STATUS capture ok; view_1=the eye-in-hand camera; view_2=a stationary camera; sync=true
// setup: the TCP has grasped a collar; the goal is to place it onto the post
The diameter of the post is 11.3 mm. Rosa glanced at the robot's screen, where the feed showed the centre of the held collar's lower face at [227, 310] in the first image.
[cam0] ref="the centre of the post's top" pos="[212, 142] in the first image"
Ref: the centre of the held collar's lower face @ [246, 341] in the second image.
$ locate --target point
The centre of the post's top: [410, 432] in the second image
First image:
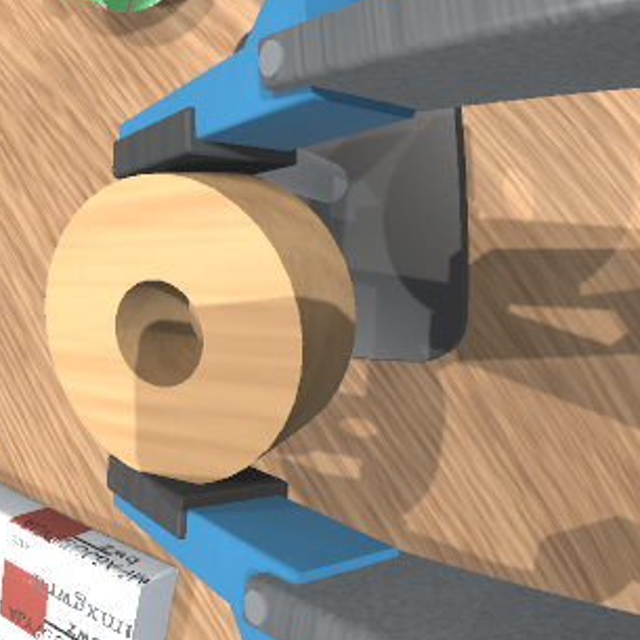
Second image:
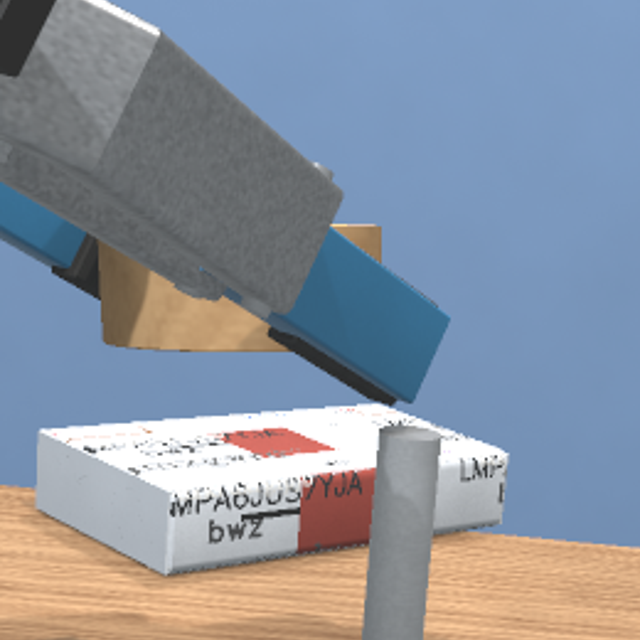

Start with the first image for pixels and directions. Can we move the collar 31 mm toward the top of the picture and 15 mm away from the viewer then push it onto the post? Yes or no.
No. Tilt the collar's rear end 9 deg toward the top of the picture, pivoting on its leading end. Then make that move, and guide it straight on.
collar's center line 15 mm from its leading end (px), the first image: [180, 326]
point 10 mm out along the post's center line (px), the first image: [185, 133]
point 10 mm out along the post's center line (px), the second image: [415, 379]
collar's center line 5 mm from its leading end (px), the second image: [245, 314]
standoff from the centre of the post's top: 11 mm
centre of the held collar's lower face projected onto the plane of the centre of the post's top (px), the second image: [242, 396]
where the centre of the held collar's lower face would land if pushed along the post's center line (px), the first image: [254, 309]
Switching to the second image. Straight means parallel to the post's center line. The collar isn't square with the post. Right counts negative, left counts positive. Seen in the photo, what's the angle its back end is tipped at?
5°
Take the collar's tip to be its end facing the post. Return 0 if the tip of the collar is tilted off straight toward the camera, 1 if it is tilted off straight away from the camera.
0
